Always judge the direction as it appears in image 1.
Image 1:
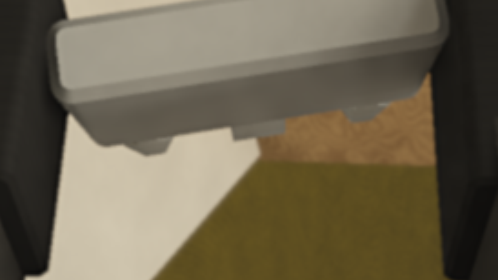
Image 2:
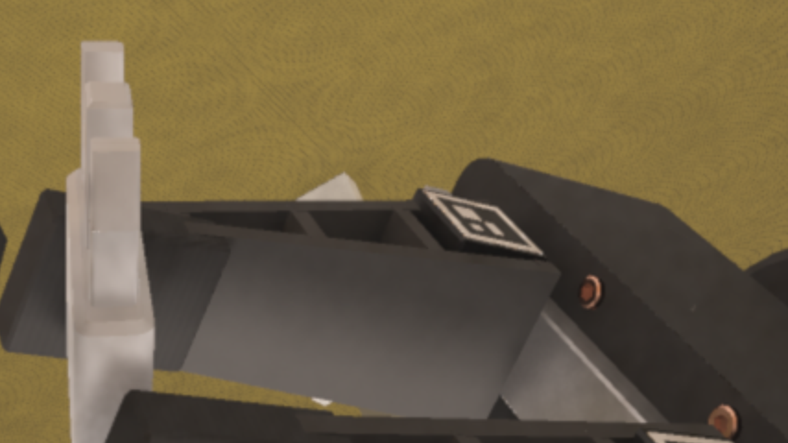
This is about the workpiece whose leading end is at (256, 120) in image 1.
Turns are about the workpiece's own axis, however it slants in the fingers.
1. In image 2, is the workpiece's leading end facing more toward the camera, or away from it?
toward
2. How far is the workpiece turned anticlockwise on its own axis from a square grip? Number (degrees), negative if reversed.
10
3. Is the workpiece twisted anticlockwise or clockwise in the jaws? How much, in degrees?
10° anticlockwise
